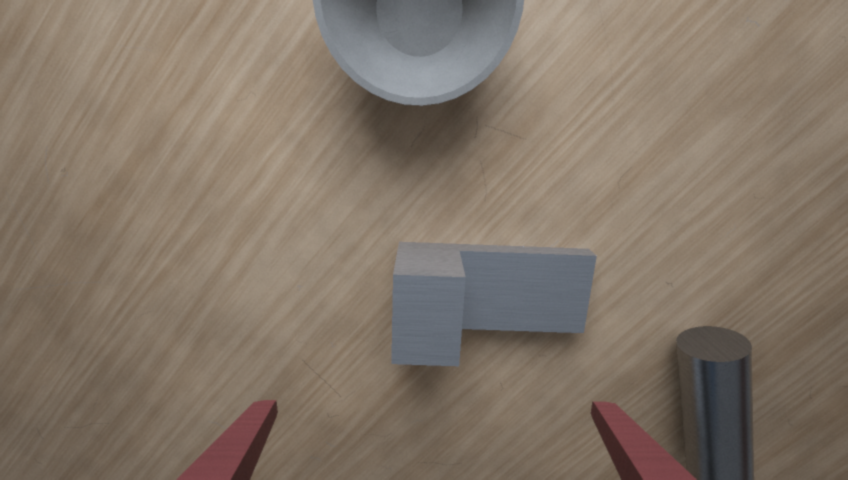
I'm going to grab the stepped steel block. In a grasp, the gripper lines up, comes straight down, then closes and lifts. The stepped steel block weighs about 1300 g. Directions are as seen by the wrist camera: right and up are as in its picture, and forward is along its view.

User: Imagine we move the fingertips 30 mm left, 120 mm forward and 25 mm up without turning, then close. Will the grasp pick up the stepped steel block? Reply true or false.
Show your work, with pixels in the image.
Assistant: Open fingertips: [294, 289] and [466, 290]
Their height above the table: 17 mm
Way in: clear.
The fingers overlap it by 38 mm from their tips.
Width at the pads: 36 mm
Once gripped, the pads press on it head-on.
Weight: about 1300 g
Center of mass: [462, 295], 21 mm horizontally from the middle of where it's gripped
The pads can hold that.
Answer: true
